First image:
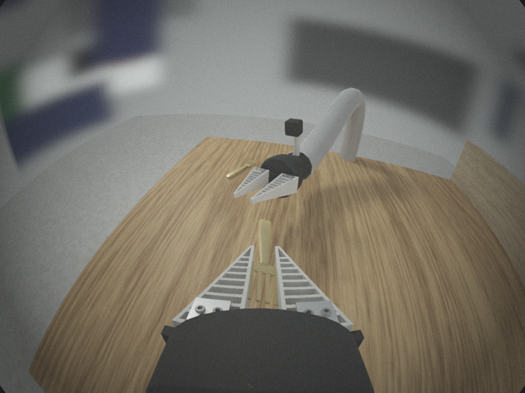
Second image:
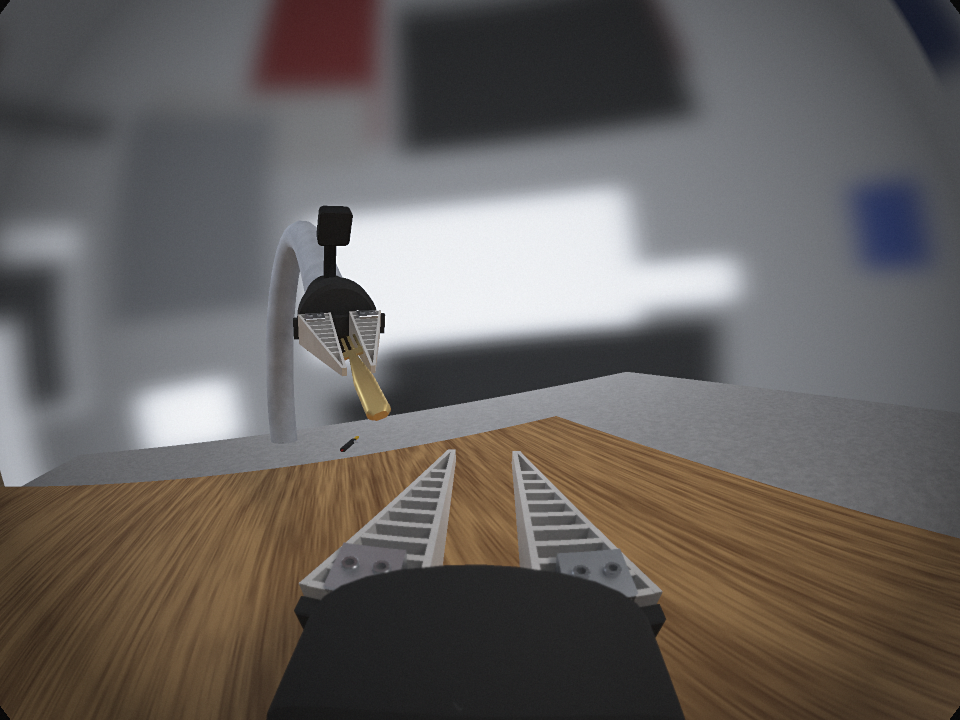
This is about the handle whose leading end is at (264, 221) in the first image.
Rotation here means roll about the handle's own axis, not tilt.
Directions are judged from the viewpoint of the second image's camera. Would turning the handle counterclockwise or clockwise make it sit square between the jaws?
Clockwise
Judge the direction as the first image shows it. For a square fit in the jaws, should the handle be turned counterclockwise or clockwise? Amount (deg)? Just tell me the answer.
Counterclockwise, 16.6°
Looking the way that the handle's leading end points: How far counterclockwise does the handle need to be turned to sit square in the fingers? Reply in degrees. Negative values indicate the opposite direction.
16.6
